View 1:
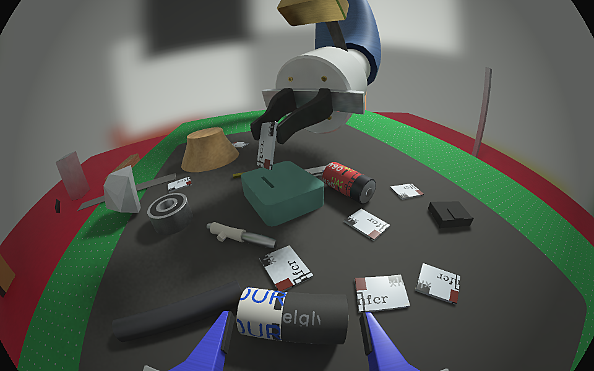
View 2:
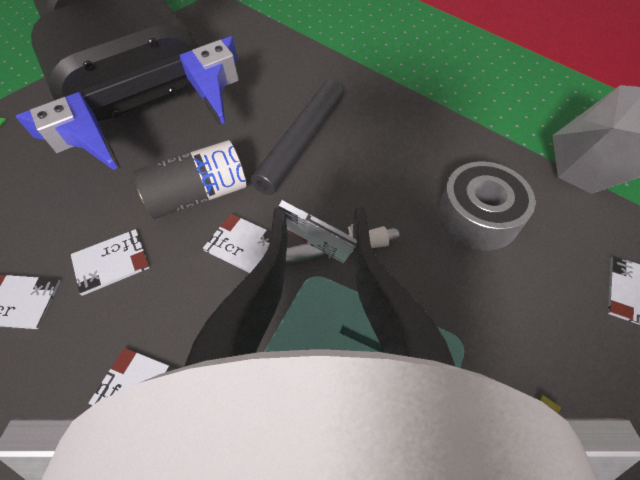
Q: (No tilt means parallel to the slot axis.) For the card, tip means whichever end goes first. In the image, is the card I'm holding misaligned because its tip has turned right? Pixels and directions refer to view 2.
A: No
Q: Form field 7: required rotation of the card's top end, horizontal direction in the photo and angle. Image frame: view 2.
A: Left, 5°
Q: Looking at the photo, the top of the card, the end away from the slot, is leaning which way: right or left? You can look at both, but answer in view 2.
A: right
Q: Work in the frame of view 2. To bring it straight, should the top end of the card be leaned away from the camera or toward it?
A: Lean it 21 degrees away from the camera.
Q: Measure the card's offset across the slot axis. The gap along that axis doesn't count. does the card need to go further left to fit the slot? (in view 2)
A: no
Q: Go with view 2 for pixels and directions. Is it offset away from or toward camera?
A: Away
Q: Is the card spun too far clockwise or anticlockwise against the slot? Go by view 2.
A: clockwise
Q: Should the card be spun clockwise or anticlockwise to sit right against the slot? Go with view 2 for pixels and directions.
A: anticlockwise
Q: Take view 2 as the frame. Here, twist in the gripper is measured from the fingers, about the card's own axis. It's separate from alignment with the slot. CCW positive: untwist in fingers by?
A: +28°
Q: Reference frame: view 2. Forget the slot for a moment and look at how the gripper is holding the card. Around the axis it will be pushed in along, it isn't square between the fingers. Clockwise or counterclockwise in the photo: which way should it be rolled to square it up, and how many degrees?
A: counterclockwise, 28 degrees
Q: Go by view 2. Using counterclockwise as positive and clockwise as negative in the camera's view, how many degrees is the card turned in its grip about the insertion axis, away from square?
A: -28°
